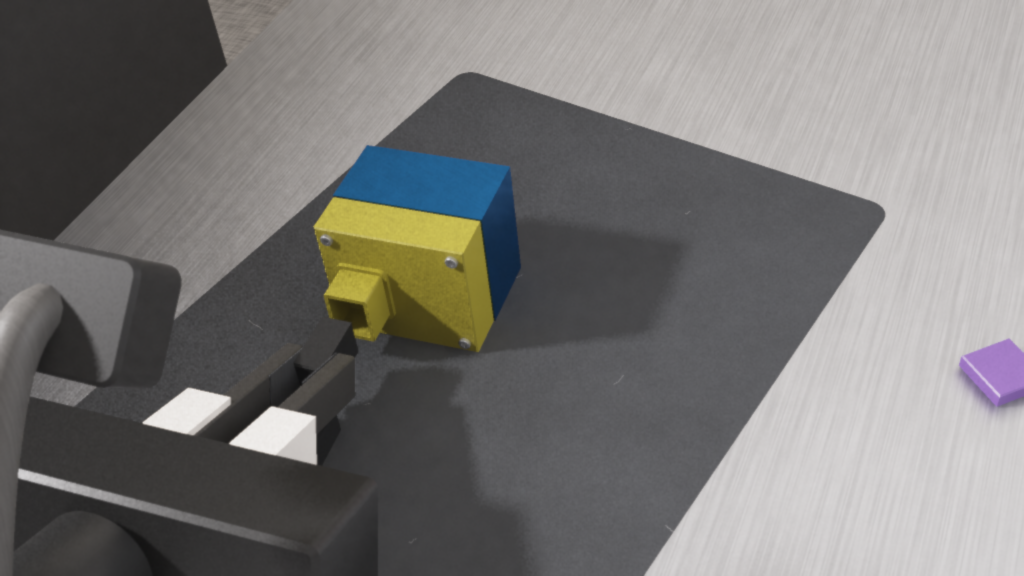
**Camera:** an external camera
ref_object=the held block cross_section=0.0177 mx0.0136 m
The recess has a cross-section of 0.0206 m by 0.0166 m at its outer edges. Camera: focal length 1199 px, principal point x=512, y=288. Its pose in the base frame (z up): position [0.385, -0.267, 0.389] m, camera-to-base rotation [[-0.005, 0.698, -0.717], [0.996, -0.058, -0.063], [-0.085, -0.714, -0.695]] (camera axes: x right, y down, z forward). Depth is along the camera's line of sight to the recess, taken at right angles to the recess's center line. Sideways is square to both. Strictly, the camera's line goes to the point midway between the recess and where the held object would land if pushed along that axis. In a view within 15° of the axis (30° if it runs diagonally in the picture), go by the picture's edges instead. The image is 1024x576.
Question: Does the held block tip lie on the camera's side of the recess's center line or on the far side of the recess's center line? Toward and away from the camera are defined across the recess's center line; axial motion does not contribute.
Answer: camera's side
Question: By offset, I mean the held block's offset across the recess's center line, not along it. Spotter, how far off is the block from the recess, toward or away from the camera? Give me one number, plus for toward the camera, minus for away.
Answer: +1 mm
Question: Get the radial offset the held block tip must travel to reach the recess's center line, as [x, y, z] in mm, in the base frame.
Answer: [-0.2, -0.7, -0.9]
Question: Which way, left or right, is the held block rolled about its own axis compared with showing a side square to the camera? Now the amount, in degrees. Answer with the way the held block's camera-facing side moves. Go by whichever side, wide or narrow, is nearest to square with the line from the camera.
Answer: 31° left
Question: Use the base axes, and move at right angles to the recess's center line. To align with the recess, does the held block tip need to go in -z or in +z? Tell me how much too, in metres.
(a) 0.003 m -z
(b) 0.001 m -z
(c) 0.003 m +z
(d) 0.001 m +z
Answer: b
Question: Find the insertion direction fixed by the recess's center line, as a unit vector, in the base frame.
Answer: [-0.95, 0.32, 0.00]
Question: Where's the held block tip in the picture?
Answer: x=341, y=332
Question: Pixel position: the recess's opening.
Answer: x=349, y=318
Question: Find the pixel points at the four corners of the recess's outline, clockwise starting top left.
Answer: x=327, y=298, x=363, y=304, x=371, y=338, x=336, y=331
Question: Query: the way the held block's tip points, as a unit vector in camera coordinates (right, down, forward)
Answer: [0.33, -0.68, 0.66]
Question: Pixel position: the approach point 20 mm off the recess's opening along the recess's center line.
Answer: x=329, y=351
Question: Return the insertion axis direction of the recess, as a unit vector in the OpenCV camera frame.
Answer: [0.33, -0.68, 0.66]
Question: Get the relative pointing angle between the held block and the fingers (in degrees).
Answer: 22
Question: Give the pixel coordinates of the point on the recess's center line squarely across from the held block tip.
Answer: x=340, y=334
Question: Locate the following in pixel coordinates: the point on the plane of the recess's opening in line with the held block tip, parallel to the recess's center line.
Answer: x=350, y=317
